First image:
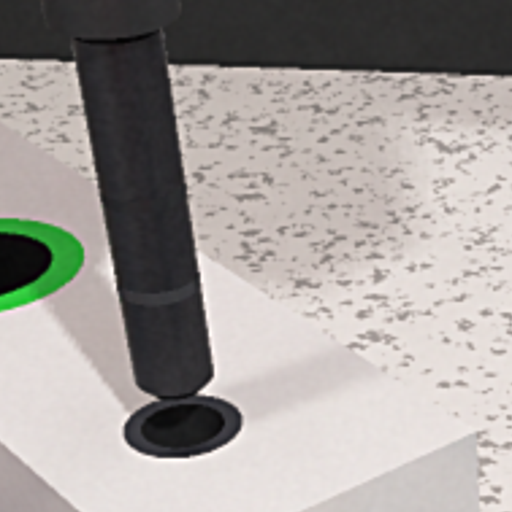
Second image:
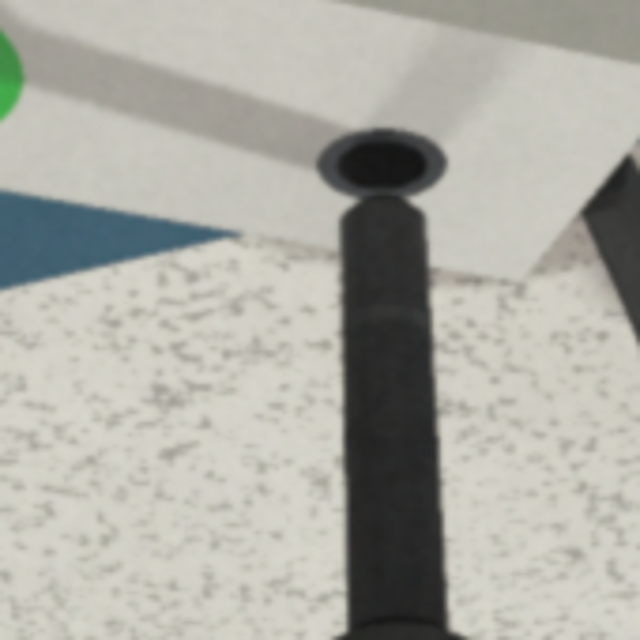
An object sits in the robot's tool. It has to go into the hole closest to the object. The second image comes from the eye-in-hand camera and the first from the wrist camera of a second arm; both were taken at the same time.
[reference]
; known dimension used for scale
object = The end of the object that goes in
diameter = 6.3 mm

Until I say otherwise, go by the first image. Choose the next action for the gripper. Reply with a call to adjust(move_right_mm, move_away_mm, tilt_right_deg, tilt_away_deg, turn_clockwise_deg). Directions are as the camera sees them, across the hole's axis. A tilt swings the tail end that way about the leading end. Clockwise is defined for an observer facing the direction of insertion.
adjust(0.0, -0.1, 0, 0, 0)
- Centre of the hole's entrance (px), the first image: (183, 426)
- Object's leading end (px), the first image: (176, 385)
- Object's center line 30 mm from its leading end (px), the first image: (113, 14)
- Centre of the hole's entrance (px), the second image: (382, 165)
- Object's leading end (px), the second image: (382, 210)
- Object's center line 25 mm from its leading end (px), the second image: (395, 567)
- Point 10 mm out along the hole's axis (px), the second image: (386, 290)
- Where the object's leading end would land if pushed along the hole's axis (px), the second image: (381, 164)
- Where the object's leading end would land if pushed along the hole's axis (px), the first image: (182, 425)
